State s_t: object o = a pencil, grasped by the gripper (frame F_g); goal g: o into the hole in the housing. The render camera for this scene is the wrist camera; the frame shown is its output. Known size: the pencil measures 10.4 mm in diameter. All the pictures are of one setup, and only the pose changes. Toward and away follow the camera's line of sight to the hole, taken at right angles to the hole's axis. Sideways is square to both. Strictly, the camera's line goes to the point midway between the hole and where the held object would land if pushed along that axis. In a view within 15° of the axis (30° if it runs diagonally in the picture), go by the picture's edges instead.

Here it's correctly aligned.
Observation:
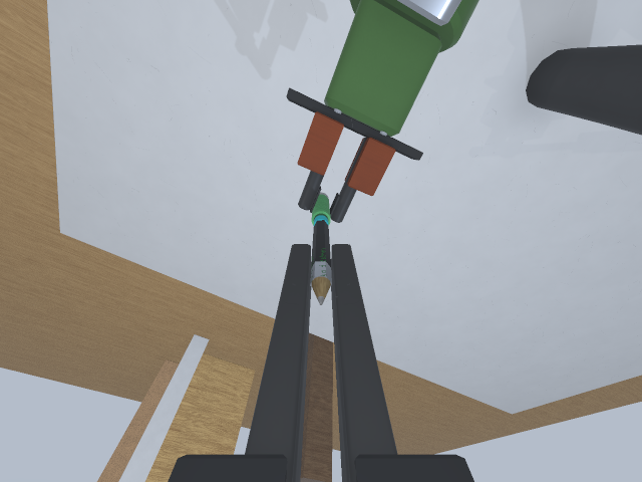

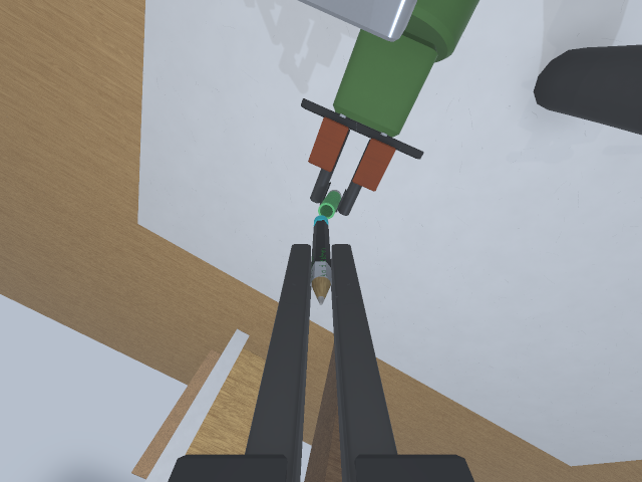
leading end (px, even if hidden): x=321, y=221
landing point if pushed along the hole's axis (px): x=327, y=209
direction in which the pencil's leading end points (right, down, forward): [0.00, -0.48, 0.88]

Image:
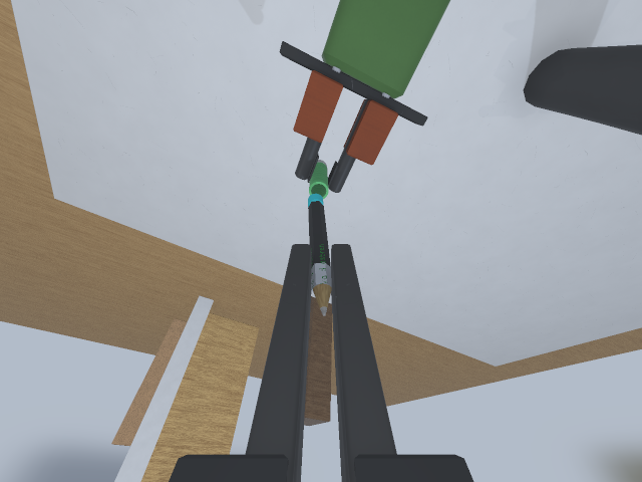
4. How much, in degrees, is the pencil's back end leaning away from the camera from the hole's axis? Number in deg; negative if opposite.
8
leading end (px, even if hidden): x=315, y=199
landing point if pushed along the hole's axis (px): x=315, y=192
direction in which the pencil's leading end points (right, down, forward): [-0.06, -0.70, 0.71]

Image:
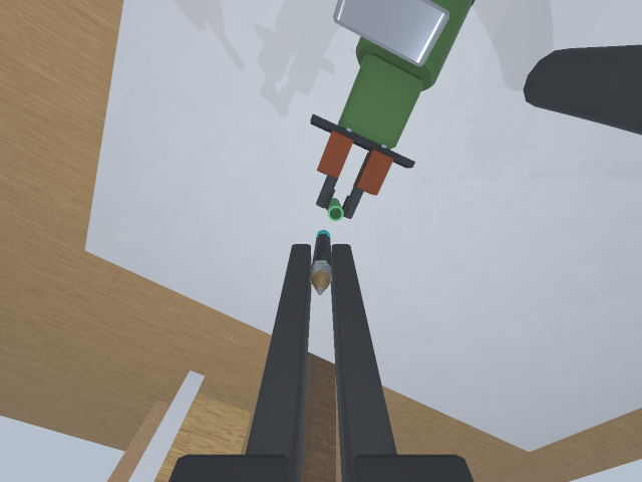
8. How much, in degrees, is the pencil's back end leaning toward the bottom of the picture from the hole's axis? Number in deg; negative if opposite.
-3
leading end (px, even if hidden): x=323, y=236
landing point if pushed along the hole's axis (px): x=322, y=221
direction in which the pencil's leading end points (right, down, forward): [0.02, -0.30, 0.95]

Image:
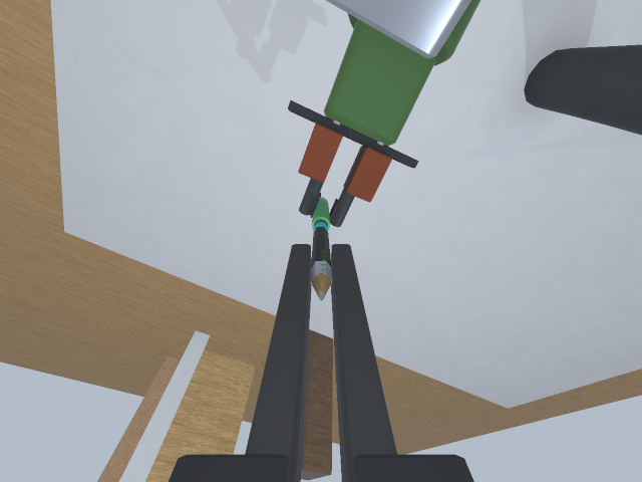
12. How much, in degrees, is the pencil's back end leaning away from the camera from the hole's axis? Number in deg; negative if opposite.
-6
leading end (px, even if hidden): x=320, y=228
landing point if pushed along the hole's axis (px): x=320, y=223
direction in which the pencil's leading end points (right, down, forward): [-0.01, -0.40, 0.92]

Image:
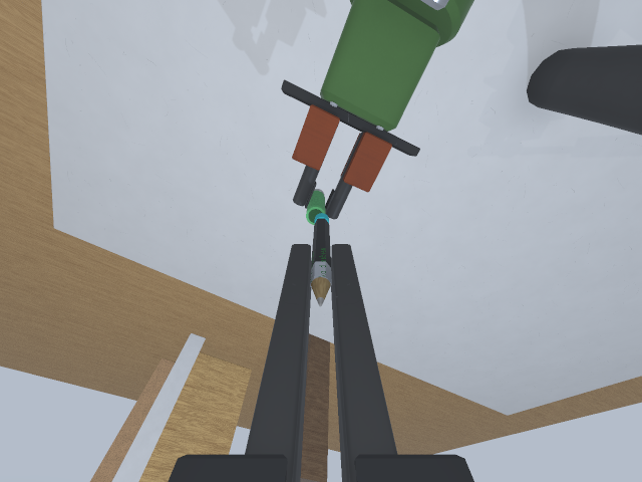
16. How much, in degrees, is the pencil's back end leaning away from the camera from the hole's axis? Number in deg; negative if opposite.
2
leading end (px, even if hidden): x=321, y=219
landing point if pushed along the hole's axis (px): x=321, y=219
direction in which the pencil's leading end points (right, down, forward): [0.01, -0.50, 0.87]

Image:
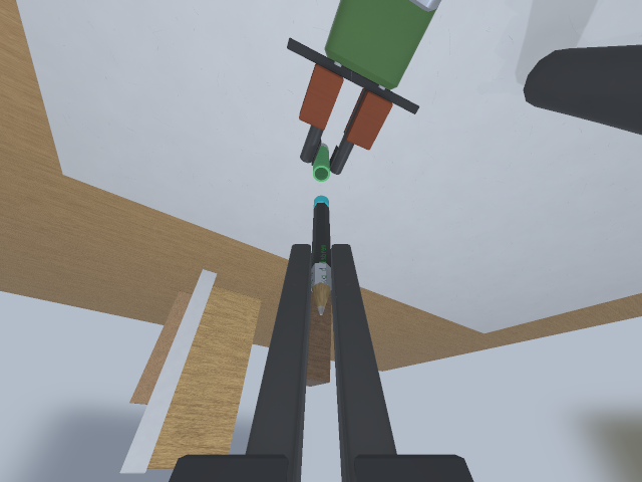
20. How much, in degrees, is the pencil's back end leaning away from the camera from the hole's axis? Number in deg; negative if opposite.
0
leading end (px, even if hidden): x=321, y=201
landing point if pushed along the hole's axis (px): x=321, y=173
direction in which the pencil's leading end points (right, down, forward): [0.00, -0.69, 0.73]

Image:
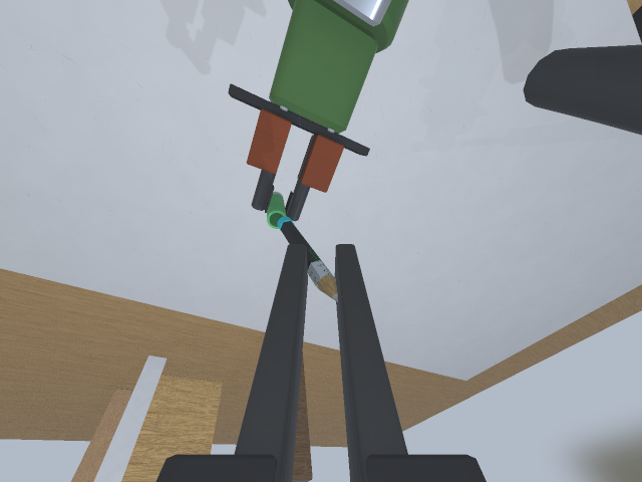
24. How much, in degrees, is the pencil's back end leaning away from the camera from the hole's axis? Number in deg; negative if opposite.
1
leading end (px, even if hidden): x=284, y=222
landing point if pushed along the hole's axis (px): x=284, y=220
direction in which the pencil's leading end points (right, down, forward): [-0.38, -0.45, 0.81]
